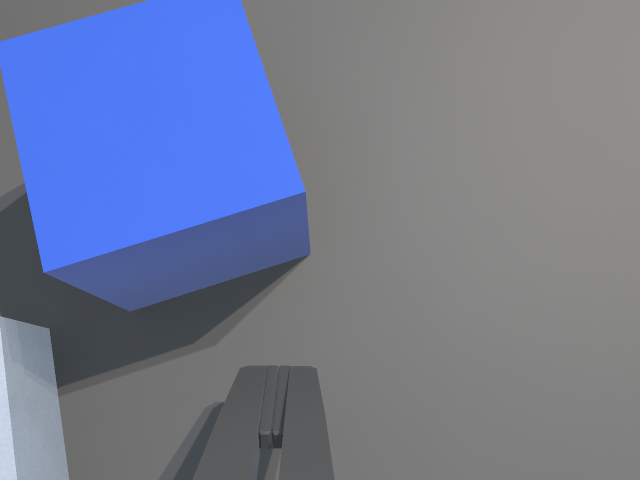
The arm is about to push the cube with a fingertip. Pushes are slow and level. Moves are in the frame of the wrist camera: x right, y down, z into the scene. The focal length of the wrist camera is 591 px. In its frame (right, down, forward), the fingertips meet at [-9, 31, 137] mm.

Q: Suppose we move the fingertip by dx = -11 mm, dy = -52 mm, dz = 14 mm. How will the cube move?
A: It slides, and turns counterclockwise by about 20° (seen from above).
